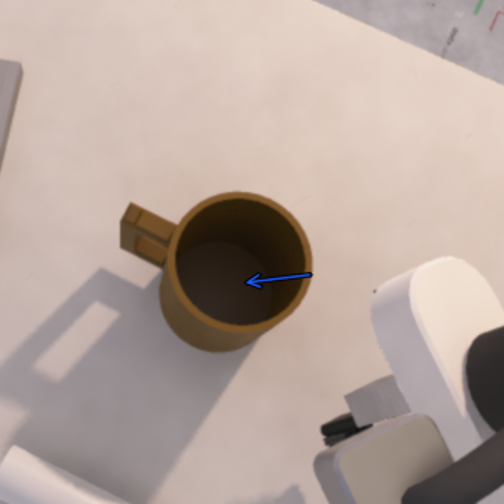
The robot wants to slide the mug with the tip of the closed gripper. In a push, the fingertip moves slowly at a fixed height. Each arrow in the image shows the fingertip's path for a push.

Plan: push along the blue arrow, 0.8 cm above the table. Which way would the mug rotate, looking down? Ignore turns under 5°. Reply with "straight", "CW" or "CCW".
straight
